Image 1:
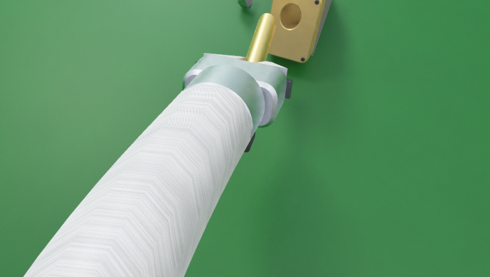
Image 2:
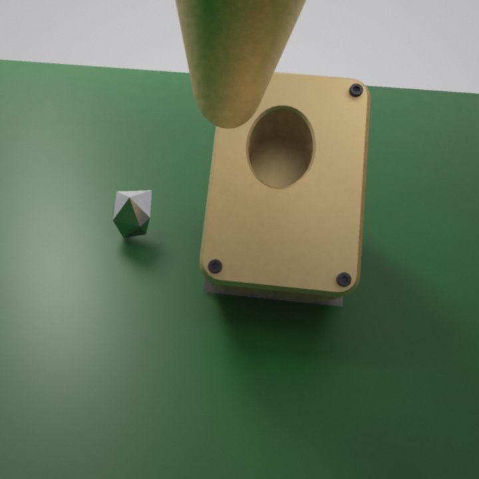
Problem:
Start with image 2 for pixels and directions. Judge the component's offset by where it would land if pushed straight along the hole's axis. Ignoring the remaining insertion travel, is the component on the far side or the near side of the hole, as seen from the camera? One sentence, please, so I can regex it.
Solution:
It is on the far side.
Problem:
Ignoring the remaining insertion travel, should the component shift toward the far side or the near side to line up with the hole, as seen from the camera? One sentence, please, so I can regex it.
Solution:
It should shift toward the near side.
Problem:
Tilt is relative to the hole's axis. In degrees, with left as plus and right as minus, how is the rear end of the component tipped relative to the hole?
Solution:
-5°
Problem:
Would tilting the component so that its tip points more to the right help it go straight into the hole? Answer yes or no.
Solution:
yes
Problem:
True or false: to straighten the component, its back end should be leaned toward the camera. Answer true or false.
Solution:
false
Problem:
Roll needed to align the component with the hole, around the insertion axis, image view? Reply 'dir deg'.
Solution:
cw 5
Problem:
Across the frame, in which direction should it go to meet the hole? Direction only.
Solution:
right
